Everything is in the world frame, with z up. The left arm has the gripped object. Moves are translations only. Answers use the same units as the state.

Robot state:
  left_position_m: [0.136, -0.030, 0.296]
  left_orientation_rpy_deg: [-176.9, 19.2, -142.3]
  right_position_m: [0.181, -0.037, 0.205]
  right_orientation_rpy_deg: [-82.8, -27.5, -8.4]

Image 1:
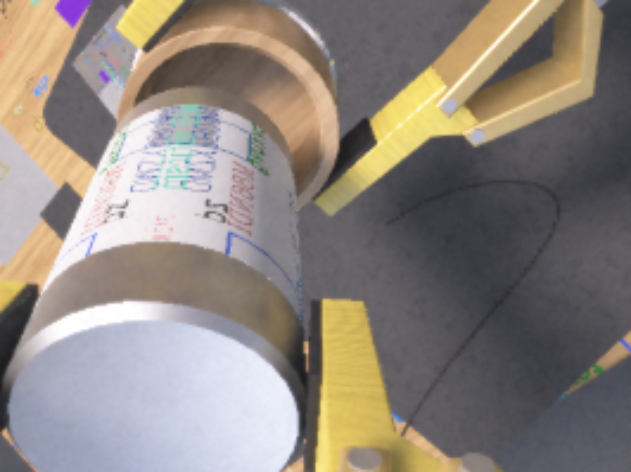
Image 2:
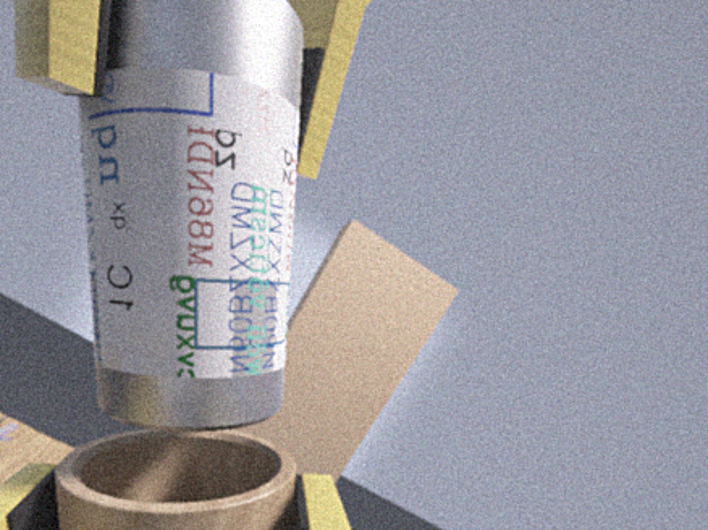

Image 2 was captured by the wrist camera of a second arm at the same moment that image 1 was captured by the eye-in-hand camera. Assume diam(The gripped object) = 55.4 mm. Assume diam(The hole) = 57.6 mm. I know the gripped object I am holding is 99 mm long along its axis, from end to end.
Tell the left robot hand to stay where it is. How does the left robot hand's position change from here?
[0.000, 0.000, 0.000]
